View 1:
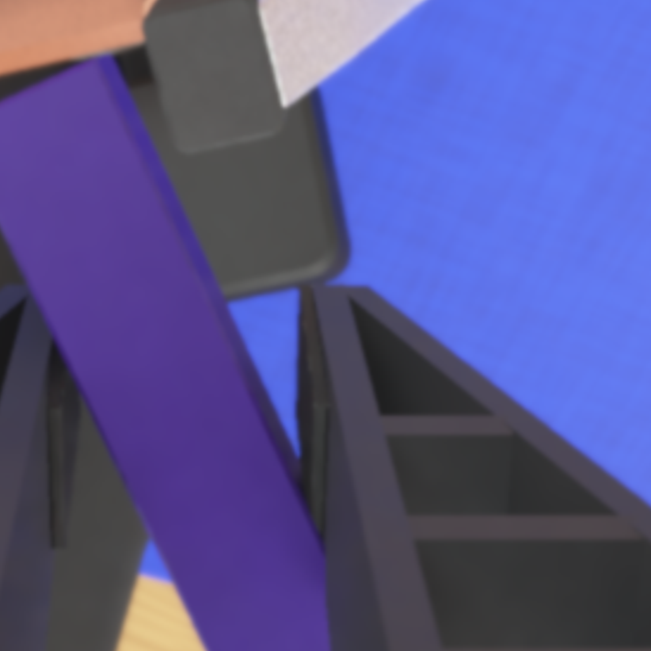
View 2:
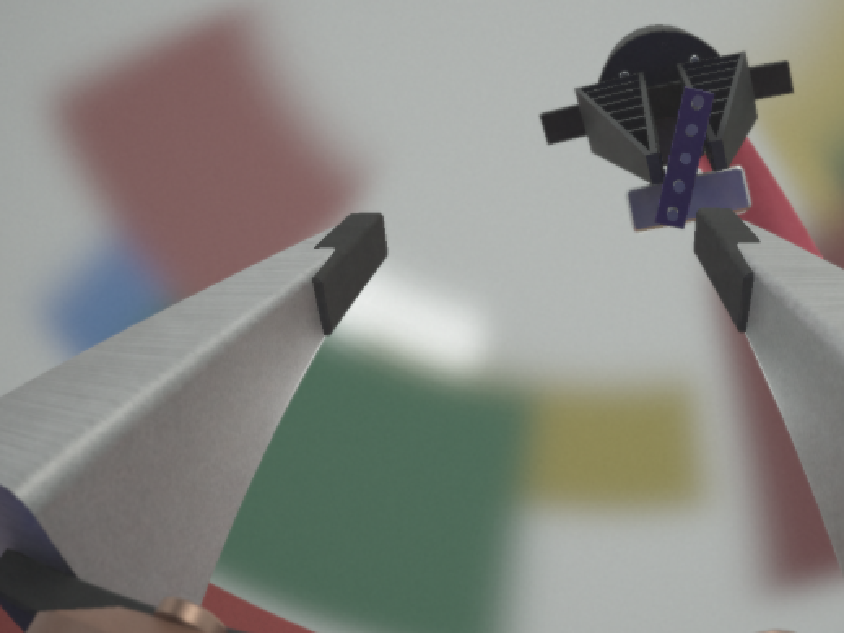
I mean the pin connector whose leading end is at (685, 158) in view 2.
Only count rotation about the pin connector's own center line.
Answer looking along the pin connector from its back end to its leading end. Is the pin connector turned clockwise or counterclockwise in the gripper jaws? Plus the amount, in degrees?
Counterclockwise, 24.9°
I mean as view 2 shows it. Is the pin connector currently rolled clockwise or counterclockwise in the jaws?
Clockwise
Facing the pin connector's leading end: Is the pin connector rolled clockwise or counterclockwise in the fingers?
Clockwise
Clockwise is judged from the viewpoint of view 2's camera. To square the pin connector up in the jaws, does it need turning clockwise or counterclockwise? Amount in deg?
Counterclockwise, 24.9°
